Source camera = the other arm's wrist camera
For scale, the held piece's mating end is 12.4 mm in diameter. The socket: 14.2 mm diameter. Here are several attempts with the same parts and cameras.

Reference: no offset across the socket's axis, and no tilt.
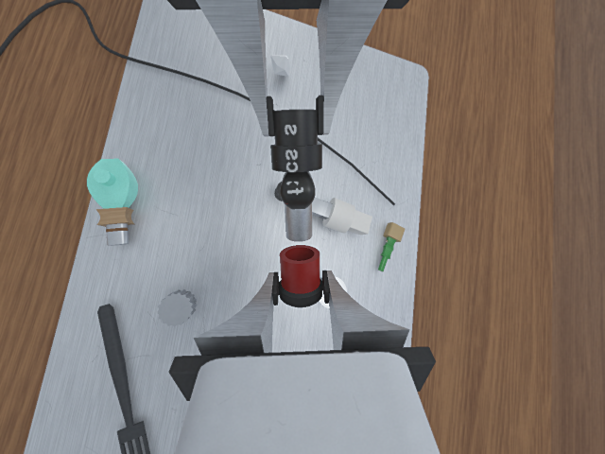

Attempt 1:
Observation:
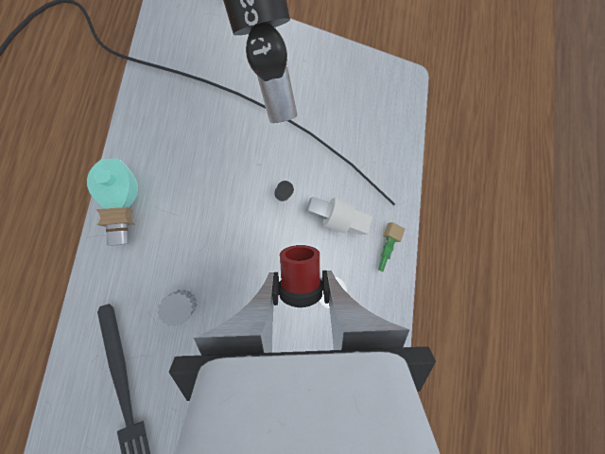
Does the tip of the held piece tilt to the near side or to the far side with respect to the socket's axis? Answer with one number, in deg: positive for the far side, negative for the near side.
11

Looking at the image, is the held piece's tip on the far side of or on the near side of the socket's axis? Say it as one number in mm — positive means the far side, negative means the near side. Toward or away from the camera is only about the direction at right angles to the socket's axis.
9.2

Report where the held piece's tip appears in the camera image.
(283, 119)

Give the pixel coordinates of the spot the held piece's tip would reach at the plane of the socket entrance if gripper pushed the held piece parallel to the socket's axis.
(289, 245)

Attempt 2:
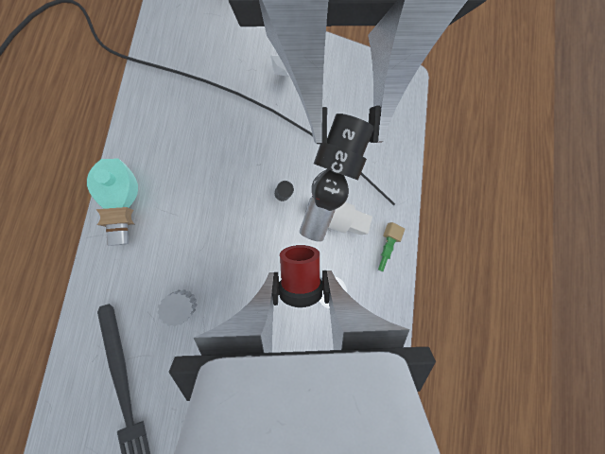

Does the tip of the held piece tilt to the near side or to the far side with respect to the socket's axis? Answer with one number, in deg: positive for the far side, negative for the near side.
-6

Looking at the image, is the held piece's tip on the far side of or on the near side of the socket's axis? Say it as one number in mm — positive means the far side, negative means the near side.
1.1

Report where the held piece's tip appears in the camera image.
(311, 236)

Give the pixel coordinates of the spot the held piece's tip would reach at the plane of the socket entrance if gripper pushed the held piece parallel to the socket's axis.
(311, 252)

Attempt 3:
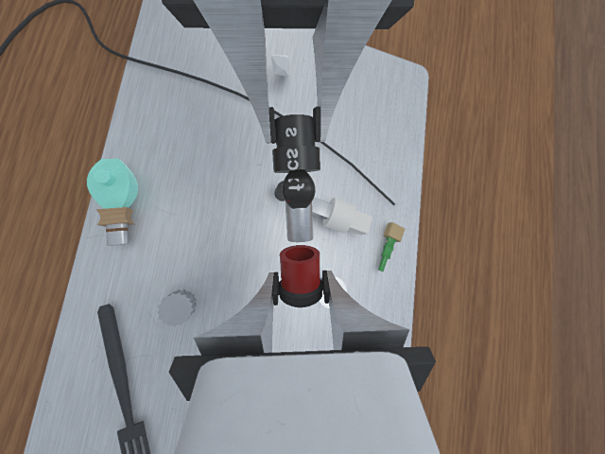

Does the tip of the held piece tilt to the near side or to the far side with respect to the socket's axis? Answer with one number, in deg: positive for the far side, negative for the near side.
-13

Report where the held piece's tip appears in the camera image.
(300, 239)

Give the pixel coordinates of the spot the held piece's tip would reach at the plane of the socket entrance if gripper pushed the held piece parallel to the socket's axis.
(300, 253)

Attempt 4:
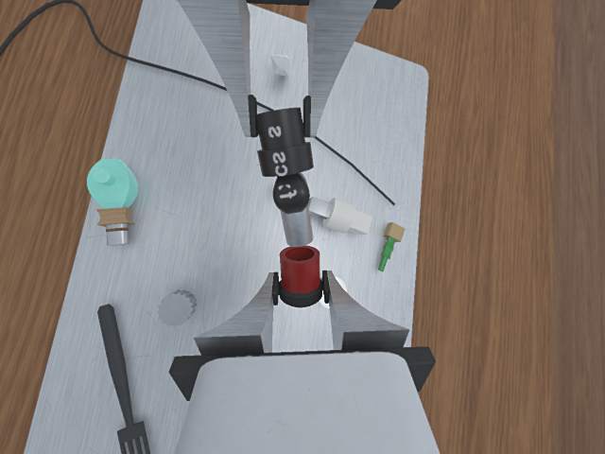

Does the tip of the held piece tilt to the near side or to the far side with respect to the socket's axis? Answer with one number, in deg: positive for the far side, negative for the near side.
0

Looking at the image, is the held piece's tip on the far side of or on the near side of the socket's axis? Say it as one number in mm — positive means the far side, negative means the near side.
-5.1

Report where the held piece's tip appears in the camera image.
(300, 240)

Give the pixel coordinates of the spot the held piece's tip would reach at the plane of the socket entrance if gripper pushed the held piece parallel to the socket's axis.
(300, 258)

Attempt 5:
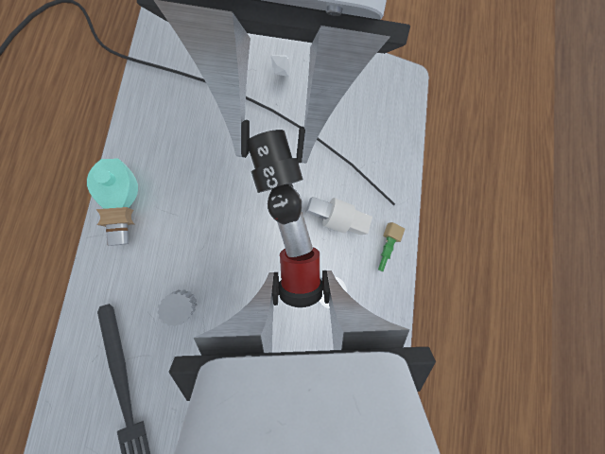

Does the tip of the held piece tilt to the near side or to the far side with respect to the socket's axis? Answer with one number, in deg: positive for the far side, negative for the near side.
-13

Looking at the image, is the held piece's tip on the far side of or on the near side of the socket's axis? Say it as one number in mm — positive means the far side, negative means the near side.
-3.6

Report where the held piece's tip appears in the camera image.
(300, 252)

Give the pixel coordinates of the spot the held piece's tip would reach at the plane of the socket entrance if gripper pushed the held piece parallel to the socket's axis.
(300, 257)

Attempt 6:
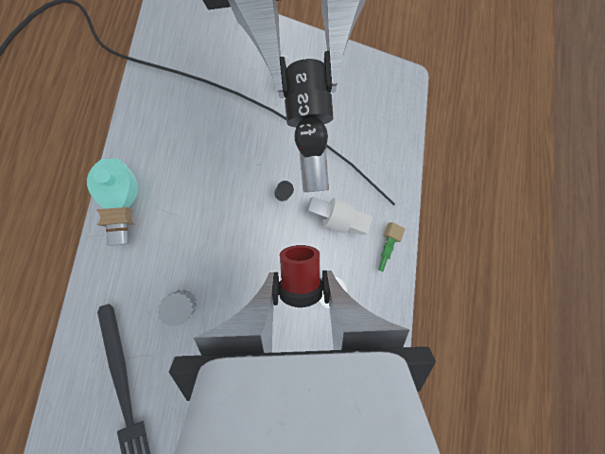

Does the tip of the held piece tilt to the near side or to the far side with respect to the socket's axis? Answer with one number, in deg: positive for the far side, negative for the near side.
-13

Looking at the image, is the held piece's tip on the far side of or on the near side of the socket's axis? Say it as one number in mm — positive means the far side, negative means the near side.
8.1

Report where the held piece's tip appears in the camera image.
(316, 191)

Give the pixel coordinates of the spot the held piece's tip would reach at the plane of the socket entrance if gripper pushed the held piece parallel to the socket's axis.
(316, 246)

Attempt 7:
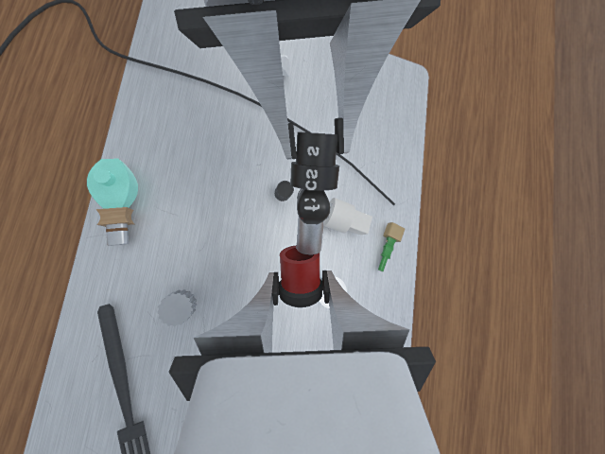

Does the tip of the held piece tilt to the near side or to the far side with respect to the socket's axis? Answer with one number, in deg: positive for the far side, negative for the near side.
-2

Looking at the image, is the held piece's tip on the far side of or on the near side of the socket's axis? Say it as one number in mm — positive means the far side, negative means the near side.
3.0

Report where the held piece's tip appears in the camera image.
(308, 249)

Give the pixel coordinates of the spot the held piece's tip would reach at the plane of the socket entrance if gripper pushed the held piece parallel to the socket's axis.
(308, 250)
